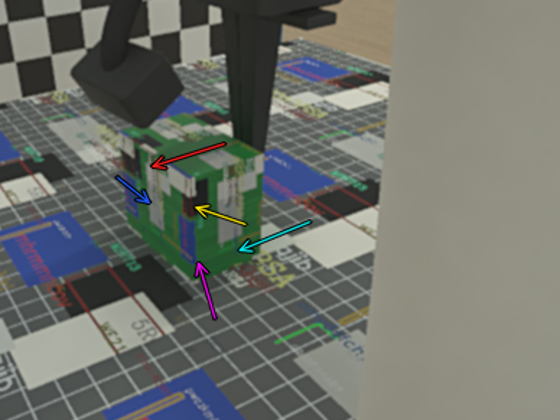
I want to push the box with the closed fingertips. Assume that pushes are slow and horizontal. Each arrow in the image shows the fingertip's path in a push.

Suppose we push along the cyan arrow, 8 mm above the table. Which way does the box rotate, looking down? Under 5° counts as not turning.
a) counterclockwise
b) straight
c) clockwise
c
